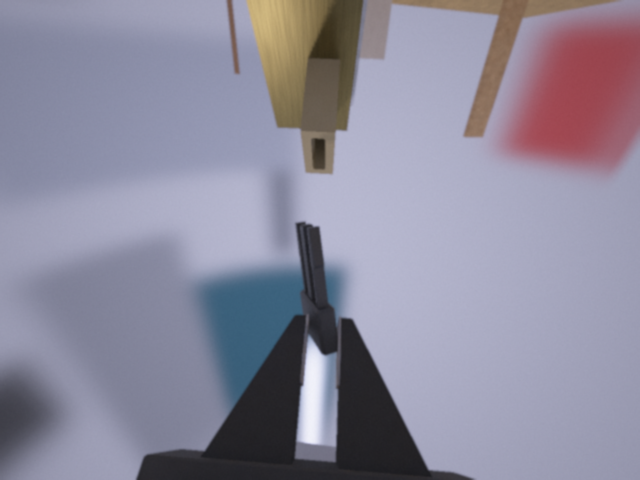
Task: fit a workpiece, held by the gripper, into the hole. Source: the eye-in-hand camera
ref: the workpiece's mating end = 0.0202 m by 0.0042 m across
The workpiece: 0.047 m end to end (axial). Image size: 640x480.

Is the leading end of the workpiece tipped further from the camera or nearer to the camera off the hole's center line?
nearer
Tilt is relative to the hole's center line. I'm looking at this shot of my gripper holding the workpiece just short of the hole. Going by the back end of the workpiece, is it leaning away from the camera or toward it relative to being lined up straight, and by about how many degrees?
Away from the camera, 28°
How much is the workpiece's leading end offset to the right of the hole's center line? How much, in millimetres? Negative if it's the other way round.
-2.6
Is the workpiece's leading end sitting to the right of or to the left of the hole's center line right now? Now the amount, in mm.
2.6 mm left
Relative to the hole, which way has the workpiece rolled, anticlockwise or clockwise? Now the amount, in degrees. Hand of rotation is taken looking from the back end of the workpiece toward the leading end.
20 degrees clockwise
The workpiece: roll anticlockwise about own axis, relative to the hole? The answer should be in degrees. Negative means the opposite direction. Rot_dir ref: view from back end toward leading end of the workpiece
-20
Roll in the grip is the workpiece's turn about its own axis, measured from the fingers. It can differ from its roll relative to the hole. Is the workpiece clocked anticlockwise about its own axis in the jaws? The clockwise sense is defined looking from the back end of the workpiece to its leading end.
no
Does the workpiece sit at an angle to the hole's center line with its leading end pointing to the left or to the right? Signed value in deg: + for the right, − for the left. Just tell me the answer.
-11
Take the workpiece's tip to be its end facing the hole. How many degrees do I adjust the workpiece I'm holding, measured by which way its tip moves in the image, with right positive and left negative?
11°
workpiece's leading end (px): (306, 224)
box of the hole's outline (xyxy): [310, 137, 325, 169]
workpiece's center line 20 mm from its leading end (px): (312, 275)
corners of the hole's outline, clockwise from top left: (310, 137), (325, 138), (325, 169), (312, 169)
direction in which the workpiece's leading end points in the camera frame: [-0.11, -0.97, -0.21]
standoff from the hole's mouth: 29.6 mm
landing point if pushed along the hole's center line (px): (312, 154)
